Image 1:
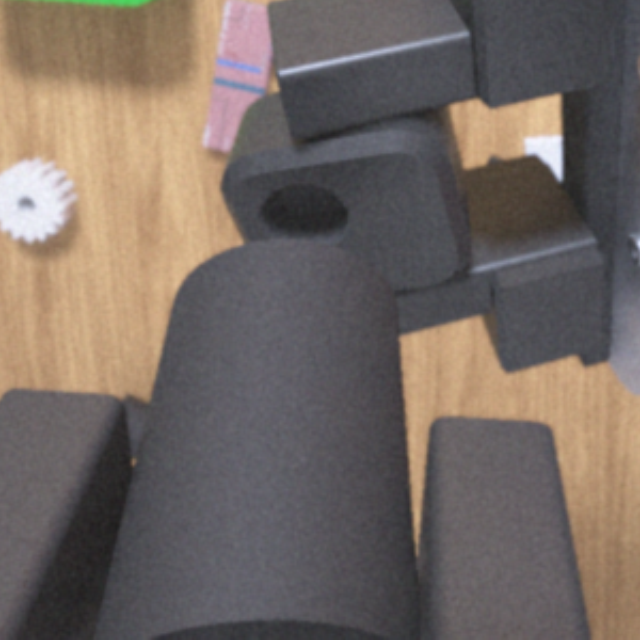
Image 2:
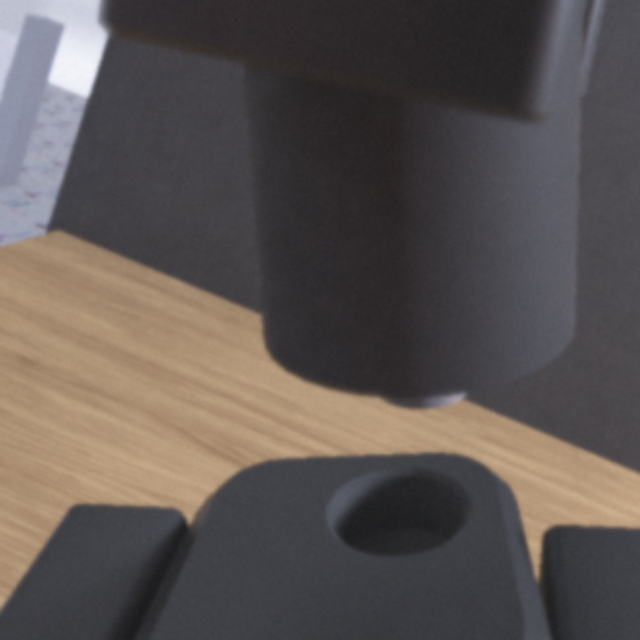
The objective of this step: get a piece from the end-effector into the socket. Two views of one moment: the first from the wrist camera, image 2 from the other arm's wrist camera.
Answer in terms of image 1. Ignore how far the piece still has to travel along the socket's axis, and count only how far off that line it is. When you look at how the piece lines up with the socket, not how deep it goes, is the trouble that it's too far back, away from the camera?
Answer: No
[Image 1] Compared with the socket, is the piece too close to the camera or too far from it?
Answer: Too close
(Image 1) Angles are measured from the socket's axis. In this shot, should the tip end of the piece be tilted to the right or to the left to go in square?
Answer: It should be tilted to the right.
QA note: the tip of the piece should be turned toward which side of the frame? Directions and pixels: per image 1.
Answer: Right
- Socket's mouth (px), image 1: (304, 218)
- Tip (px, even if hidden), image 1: (289, 276)
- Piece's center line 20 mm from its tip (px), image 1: (278, 430)
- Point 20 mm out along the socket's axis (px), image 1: (282, 341)
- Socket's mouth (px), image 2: (399, 507)
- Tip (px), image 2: (422, 382)
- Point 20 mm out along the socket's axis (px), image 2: (398, 294)
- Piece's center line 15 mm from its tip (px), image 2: (418, 219)
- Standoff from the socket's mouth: 12.0 mm
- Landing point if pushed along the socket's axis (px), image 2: (422, 508)
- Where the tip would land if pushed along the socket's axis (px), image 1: (302, 207)
